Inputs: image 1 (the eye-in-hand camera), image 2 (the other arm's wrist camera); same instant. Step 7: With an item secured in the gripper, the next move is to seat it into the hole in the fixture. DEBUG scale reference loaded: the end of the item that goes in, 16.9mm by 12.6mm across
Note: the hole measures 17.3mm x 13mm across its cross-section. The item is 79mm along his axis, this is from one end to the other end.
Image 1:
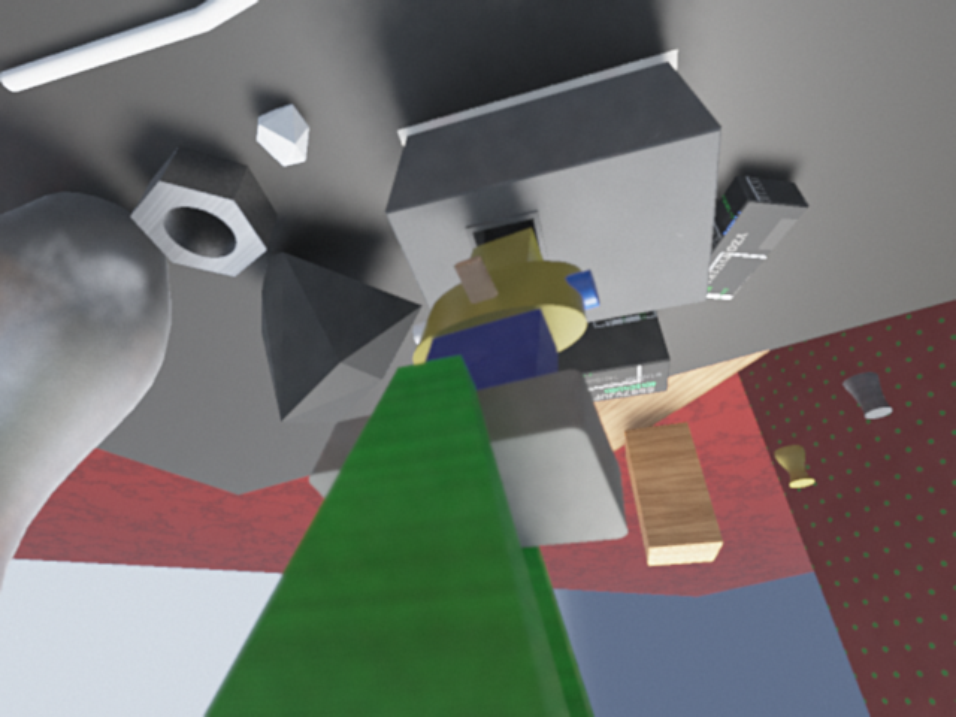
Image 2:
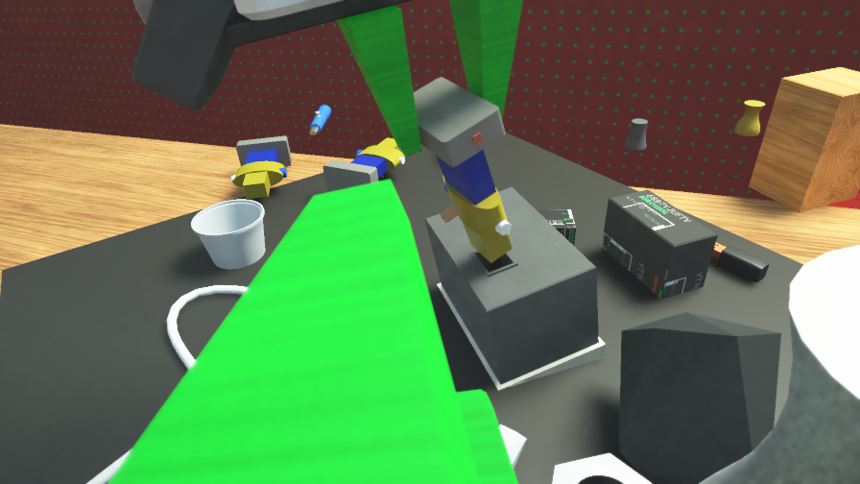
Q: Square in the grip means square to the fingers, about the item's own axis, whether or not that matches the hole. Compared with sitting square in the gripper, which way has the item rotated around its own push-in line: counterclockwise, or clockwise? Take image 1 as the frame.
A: It has rotated counterclockwise, by 10 degrees.
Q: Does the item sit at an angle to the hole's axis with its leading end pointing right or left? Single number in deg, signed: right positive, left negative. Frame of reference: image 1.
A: 6
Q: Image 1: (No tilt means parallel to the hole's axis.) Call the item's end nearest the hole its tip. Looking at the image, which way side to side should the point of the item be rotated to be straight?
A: Left
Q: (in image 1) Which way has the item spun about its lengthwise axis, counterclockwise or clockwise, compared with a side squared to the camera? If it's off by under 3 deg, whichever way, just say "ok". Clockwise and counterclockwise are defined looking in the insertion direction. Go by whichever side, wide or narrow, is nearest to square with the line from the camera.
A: Counterclockwise
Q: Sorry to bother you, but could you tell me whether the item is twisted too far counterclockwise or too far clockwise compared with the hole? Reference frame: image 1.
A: Counterclockwise
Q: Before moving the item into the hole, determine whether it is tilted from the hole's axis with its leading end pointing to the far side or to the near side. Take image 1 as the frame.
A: Far side
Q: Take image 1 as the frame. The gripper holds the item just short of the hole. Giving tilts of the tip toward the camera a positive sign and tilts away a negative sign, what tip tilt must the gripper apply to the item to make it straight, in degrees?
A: +8°
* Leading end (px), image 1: (510, 256)
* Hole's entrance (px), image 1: (507, 244)
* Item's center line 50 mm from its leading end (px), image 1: (488, 377)
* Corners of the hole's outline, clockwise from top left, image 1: (471, 232), (533, 218), (541, 257), (483, 269)
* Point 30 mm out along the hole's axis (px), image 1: (510, 315)
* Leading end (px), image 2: (491, 247)
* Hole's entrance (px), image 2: (493, 257)
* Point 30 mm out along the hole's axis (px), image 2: (484, 206)
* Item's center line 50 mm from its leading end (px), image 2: (463, 166)
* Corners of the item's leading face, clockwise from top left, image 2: (472, 246), (492, 233), (511, 249), (491, 263)
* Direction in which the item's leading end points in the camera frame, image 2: [0.31, 0.68, 0.66]
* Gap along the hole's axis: 5.9 mm
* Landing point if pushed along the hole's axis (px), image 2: (493, 257)
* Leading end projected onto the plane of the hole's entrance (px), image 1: (509, 244)
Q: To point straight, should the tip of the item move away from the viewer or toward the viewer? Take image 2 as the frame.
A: toward
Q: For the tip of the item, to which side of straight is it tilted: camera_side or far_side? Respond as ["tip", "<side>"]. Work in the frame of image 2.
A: ["tip", "far_side"]
